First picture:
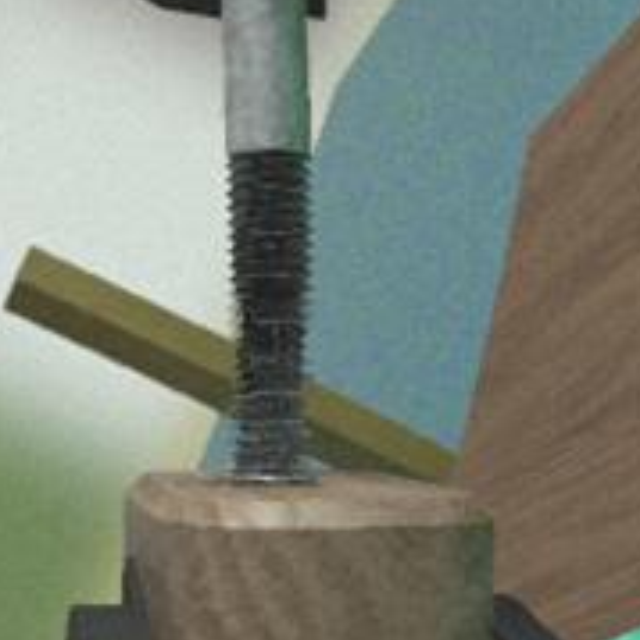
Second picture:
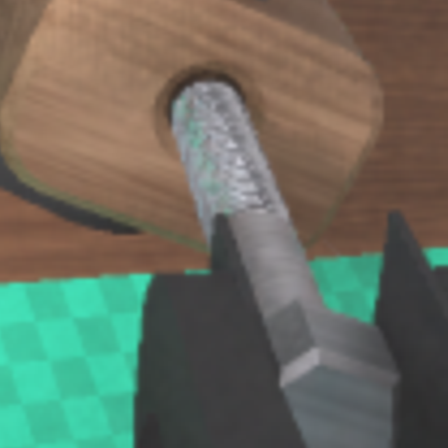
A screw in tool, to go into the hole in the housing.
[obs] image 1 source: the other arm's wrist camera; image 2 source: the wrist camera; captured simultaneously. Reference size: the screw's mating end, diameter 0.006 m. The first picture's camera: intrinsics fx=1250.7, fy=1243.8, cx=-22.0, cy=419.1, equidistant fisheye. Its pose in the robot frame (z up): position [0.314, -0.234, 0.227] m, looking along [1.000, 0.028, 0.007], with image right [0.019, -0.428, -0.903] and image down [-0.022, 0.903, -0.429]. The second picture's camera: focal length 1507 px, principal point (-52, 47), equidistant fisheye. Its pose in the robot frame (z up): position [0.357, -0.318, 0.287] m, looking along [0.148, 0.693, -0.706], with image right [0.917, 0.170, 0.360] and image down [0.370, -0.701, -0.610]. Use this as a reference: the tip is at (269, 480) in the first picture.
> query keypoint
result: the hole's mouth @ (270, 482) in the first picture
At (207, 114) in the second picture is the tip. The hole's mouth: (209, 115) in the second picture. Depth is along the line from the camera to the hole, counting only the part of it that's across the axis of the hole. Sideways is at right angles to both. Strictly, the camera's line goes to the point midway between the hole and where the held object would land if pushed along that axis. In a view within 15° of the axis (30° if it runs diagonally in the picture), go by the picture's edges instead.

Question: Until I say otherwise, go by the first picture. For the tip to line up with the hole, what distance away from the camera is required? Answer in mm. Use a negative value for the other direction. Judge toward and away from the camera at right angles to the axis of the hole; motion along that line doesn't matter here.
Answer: 0.2
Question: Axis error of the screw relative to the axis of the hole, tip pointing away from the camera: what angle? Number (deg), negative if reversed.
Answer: 0.3
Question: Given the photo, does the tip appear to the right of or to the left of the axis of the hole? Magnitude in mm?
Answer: 0.0 mm
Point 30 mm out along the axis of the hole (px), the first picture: (263, 39)
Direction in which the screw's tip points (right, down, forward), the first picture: [0.00, 1.00, 0.03]
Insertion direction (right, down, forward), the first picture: [0.00, 1.00, 0.02]
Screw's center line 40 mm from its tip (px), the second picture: (311, 411)
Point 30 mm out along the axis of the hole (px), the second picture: (284, 317)
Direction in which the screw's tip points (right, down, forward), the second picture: [0.01, -0.37, 0.93]
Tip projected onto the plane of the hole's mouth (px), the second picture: (206, 113)
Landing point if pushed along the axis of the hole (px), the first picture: (269, 482)
